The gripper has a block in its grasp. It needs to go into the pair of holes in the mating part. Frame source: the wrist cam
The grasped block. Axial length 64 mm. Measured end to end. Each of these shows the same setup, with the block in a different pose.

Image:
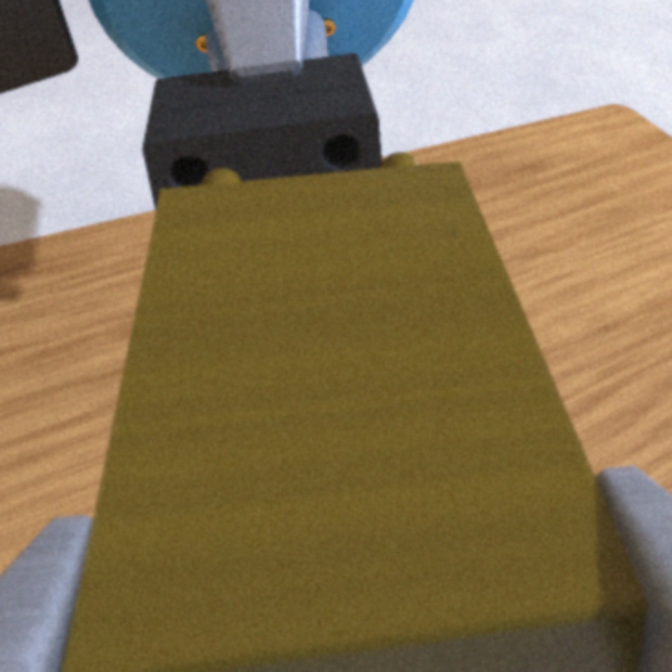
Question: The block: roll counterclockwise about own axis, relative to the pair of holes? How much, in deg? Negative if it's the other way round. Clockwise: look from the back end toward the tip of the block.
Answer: -2
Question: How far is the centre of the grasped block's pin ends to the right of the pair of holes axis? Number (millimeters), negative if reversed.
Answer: +6.5
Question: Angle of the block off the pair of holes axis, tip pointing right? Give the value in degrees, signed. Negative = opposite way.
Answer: +2
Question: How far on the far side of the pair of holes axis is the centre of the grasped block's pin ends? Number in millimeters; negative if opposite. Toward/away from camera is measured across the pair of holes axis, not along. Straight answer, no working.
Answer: -8.1

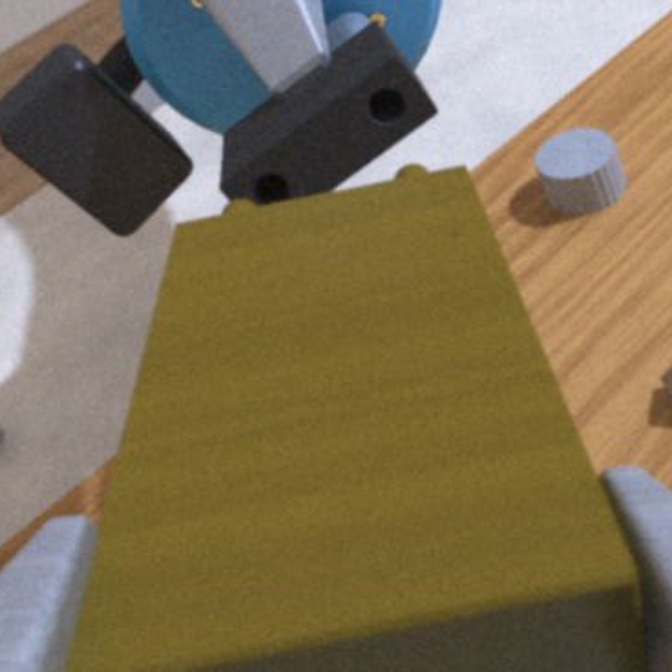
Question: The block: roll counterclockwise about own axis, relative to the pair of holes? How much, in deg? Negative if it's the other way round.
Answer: -25
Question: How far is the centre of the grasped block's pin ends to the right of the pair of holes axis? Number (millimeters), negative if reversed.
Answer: -1.9
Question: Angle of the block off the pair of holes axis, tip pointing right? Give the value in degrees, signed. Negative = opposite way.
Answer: +4
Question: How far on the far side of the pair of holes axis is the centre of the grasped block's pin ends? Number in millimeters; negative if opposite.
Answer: -3.9

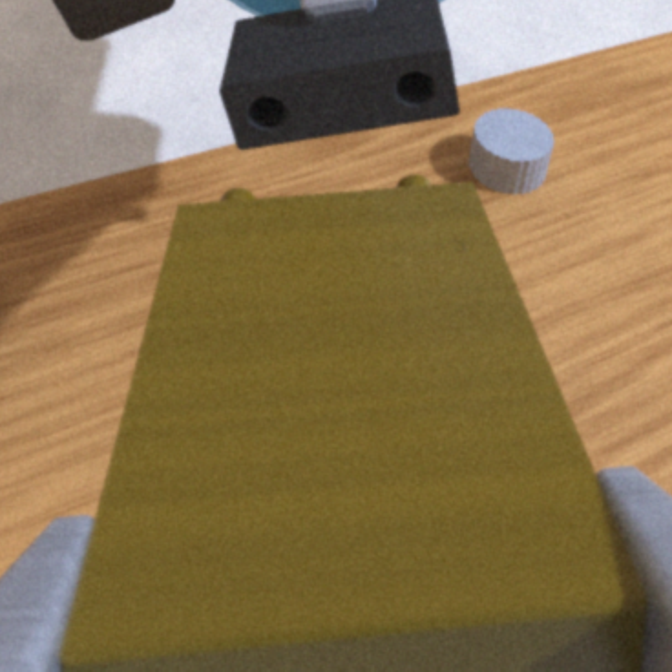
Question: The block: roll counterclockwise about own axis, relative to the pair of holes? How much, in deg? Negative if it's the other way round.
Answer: -8
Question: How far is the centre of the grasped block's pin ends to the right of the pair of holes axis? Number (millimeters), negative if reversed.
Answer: -2.1
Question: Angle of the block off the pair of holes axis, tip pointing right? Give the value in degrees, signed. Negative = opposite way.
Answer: -3
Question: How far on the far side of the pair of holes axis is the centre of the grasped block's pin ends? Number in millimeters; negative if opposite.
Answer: +1.8

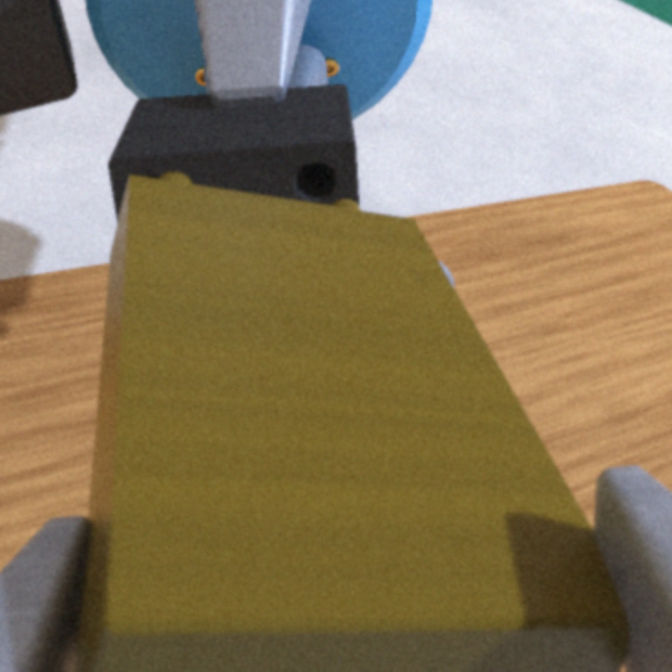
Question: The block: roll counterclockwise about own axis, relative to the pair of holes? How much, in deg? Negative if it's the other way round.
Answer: -20
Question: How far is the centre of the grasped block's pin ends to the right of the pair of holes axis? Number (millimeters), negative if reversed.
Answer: +3.8
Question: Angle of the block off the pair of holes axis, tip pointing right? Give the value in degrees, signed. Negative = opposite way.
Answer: -10
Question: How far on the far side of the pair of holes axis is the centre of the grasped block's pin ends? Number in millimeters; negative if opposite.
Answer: -4.8

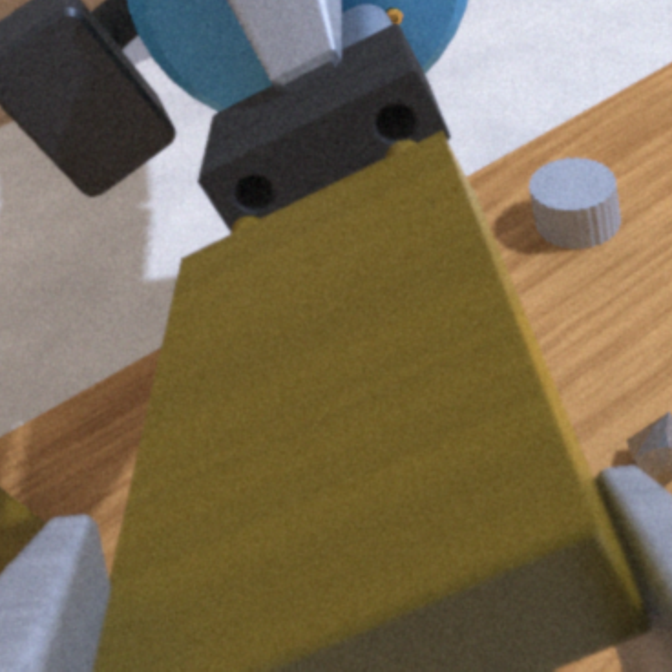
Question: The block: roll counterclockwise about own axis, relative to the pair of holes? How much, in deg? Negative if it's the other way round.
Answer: 0
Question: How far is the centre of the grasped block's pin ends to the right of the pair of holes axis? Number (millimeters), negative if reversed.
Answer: -0.1
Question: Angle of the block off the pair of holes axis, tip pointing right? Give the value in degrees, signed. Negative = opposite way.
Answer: 0
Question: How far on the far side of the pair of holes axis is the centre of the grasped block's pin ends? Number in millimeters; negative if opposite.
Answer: -0.1

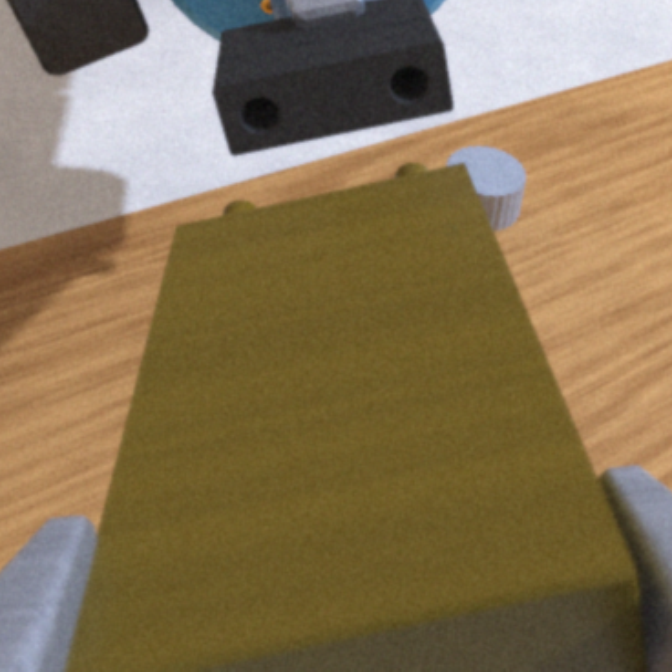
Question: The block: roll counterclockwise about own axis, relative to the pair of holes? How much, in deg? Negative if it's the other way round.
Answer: +1
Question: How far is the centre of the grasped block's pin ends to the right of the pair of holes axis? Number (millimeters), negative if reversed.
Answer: -3.0
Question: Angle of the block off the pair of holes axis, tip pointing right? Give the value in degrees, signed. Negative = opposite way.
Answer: +1
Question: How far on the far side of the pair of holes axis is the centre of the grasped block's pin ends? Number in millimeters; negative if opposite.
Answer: +4.2

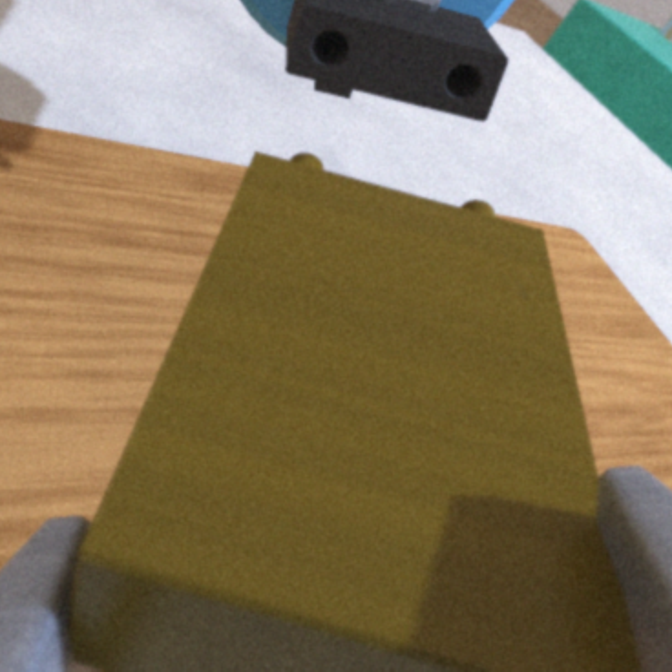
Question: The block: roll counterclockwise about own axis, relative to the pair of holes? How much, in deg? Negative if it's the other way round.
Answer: +2
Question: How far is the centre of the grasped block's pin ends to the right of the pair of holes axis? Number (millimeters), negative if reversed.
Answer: -6.4
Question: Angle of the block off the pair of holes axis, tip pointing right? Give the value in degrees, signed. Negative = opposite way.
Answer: +9
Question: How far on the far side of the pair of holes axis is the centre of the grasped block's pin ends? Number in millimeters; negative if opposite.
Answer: +5.1

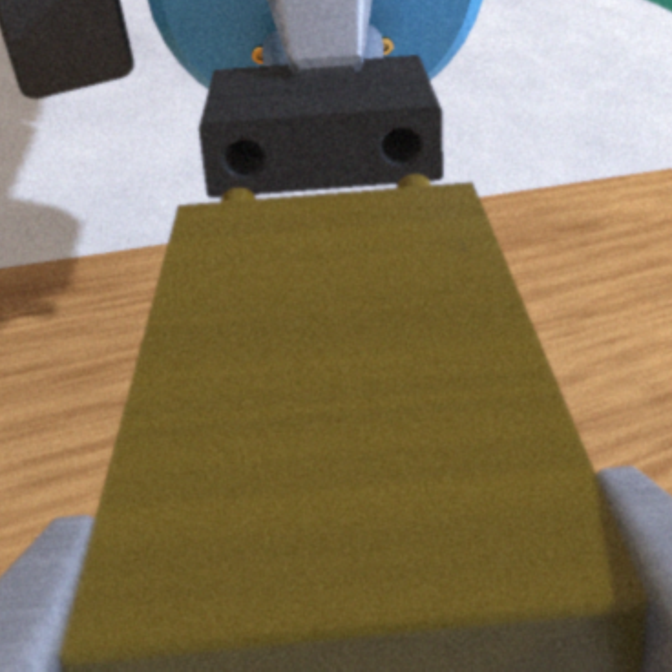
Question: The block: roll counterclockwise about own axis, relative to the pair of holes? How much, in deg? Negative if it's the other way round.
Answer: 0
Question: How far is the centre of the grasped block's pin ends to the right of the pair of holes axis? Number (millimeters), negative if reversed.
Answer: 0.0
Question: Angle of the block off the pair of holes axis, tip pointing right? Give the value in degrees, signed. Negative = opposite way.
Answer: 0
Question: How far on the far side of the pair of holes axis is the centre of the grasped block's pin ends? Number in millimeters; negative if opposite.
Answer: 0.0
